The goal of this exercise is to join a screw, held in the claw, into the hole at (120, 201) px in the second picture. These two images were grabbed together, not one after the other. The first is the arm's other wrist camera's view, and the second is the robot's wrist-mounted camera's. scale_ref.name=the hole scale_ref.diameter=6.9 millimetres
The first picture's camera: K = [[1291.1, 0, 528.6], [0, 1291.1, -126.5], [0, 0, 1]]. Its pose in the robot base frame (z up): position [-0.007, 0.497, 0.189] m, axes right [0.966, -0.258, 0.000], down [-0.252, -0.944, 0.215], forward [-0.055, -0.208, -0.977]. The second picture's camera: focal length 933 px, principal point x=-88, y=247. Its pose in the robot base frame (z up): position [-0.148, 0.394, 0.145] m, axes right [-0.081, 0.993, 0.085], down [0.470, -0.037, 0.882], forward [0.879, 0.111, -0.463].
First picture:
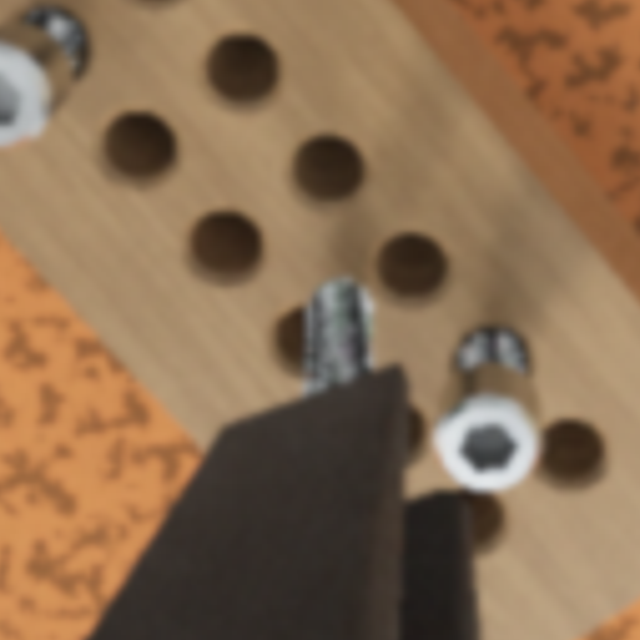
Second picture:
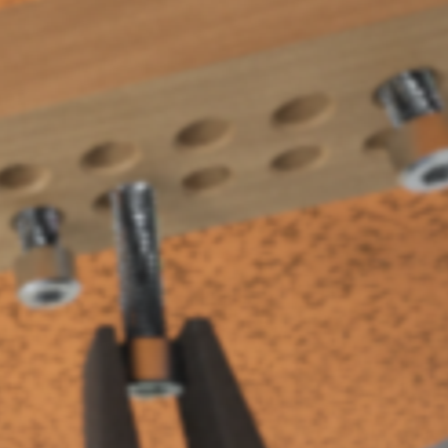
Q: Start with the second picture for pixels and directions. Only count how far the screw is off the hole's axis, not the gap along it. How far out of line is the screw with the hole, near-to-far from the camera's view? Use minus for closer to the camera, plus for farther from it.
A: -6.5 mm
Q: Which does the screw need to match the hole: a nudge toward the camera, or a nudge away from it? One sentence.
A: It needs a nudge away from the camera.
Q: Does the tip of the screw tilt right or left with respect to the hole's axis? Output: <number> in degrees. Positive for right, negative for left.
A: 7
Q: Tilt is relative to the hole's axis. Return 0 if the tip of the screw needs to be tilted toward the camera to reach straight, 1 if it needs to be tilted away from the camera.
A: 1
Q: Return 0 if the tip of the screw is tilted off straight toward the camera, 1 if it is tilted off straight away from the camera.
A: 0
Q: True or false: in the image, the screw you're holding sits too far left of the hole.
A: False
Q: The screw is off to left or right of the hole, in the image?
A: Right
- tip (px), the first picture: x=340, y=304
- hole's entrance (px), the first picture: x=411, y=269
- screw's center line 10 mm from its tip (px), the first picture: x=339, y=372
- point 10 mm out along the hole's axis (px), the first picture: x=400, y=328
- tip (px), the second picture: x=132, y=190
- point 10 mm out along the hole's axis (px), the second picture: x=133, y=262
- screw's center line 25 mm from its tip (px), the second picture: x=147, y=366
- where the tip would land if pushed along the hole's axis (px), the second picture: x=129, y=176
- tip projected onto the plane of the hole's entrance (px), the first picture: x=343, y=291
